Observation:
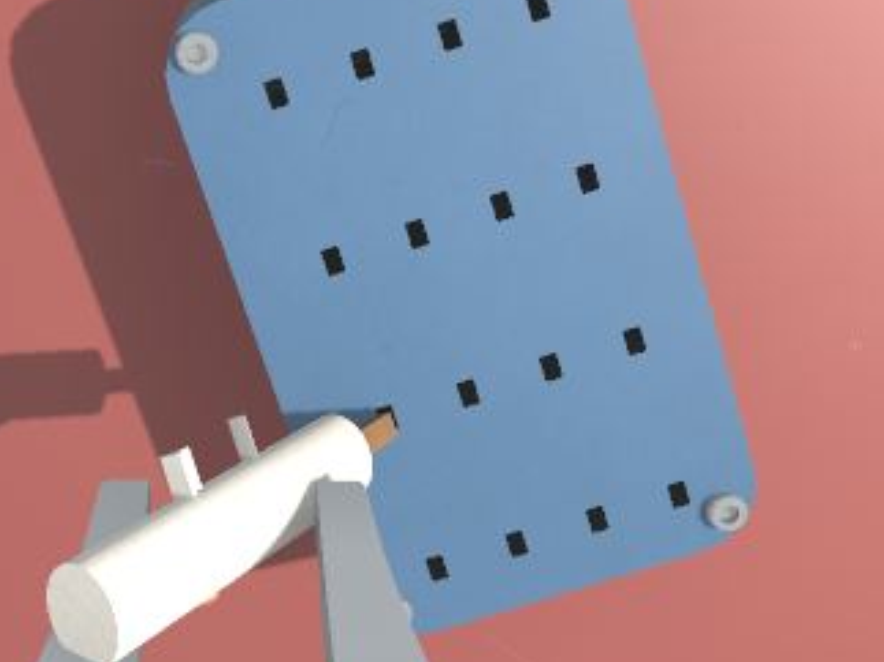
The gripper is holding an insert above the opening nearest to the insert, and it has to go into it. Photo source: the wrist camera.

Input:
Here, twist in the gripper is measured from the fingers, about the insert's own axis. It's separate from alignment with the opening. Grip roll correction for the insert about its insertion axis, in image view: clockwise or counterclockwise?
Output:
clockwise
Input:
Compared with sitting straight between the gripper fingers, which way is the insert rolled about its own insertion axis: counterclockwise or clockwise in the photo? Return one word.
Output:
counterclockwise
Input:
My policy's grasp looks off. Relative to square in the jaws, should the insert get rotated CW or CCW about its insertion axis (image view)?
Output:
CW
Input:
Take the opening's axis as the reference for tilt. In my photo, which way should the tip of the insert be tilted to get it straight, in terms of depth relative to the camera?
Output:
Toward the camera
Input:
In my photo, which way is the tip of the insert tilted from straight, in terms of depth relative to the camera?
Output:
Away from the camera
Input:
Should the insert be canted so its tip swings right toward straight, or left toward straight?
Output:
Left
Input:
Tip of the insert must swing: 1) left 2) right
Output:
1
